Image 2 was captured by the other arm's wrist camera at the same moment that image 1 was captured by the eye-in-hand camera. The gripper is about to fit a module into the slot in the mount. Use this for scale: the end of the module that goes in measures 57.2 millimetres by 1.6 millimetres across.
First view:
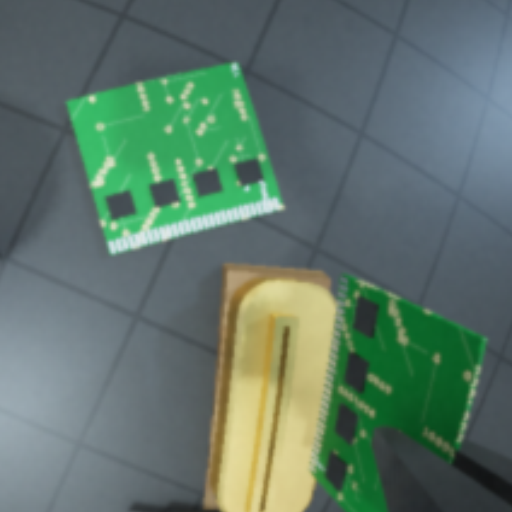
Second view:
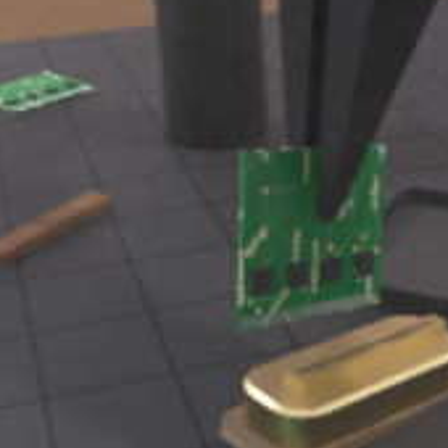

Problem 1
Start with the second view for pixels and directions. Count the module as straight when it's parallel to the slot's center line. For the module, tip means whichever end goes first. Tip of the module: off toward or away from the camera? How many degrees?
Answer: Toward, 13°
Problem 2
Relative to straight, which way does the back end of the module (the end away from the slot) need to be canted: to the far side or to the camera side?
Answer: Camera side
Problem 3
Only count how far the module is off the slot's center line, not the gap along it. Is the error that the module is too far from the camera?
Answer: No
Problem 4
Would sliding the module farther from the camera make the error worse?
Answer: No
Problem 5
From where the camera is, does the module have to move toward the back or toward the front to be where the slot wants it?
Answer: back
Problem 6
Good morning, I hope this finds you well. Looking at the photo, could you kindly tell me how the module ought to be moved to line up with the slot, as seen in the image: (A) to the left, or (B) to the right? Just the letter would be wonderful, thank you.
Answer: B
